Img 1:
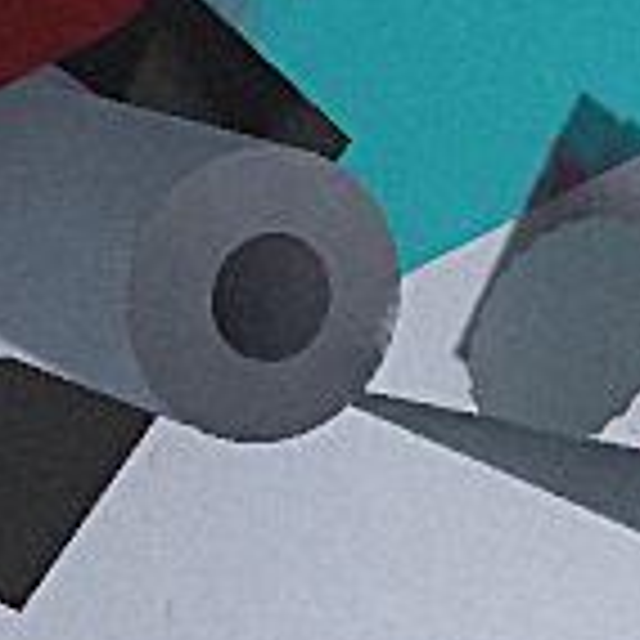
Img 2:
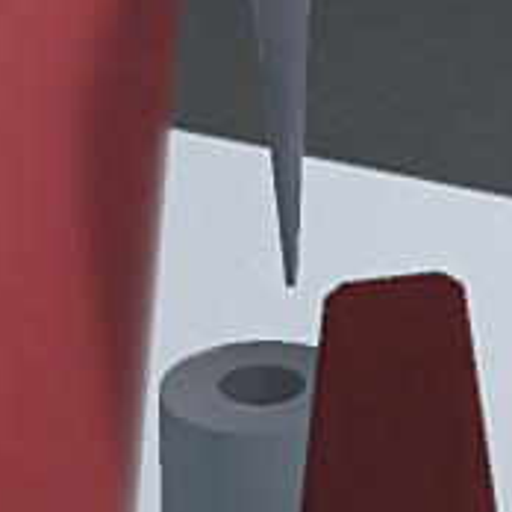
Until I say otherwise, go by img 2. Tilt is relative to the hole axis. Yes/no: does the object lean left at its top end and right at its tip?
yes

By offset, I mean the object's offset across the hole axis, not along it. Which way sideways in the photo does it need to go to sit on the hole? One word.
left

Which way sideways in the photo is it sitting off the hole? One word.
right

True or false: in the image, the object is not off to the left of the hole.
True

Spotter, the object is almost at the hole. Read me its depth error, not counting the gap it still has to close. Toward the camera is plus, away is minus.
-4.6 mm

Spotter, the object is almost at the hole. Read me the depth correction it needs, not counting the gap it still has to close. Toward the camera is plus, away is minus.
+4.6 mm
